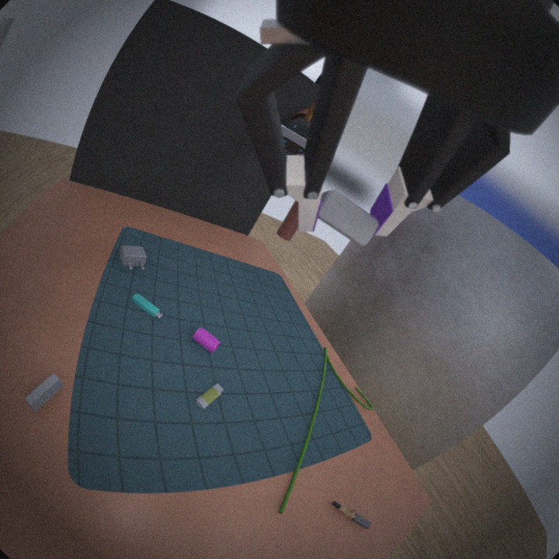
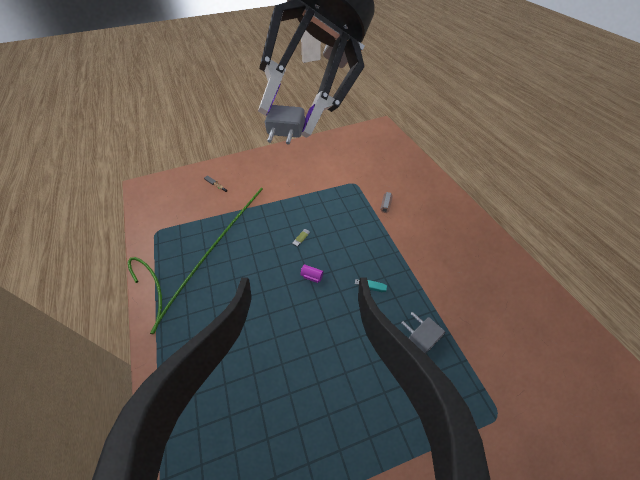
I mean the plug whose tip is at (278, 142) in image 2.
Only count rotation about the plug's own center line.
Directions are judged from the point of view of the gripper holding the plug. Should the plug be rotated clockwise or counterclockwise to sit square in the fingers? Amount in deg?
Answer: Counterclockwise, 30 degrees
